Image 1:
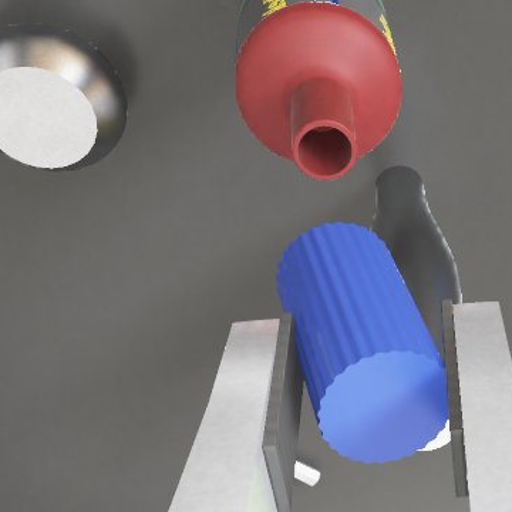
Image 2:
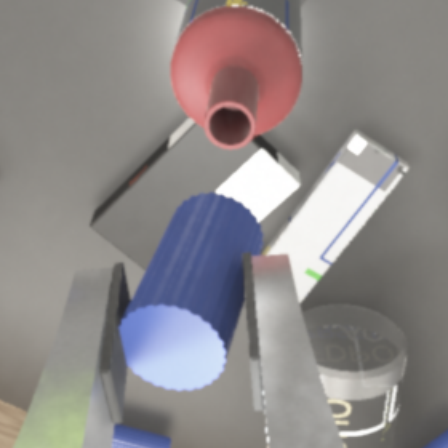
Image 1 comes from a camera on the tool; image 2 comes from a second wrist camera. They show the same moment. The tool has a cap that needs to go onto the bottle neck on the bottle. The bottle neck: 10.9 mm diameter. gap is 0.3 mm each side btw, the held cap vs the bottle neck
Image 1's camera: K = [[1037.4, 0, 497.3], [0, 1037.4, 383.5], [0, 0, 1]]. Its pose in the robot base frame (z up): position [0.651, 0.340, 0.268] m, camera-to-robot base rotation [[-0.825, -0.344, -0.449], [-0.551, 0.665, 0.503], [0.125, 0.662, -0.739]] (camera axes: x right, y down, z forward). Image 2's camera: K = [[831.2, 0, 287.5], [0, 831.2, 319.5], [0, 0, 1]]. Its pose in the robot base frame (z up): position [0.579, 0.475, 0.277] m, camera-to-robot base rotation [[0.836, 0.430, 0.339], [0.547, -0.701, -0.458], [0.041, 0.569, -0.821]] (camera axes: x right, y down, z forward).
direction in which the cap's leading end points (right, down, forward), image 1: [-0.31, -0.58, 0.75]
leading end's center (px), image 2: [217, 233]
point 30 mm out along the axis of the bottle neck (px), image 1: [333, 240]
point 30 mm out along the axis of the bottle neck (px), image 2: [220, 199]
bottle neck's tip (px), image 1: [325, 151]
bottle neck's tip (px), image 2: [229, 126]
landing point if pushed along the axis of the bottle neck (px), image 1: [323, 147]
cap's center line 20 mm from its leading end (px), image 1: [367, 356]

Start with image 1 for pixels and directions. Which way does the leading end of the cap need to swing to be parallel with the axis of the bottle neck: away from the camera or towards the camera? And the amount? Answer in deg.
1 degree towards

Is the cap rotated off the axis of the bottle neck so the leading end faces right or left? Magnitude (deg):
9 degrees left

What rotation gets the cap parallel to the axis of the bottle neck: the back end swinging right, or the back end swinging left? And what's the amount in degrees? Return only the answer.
9 degrees left

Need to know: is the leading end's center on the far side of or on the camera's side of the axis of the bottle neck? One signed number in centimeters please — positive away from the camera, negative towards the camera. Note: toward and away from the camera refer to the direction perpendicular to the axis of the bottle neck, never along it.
-0.1

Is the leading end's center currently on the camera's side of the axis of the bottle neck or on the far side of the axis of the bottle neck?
camera's side
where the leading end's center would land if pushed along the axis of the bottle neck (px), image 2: [230, 128]
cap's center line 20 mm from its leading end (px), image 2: [188, 304]
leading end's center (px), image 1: [335, 275]

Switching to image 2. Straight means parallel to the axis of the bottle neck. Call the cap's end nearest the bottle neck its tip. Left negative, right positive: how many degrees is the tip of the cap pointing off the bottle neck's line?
8°

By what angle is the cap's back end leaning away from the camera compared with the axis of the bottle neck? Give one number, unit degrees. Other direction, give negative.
+2
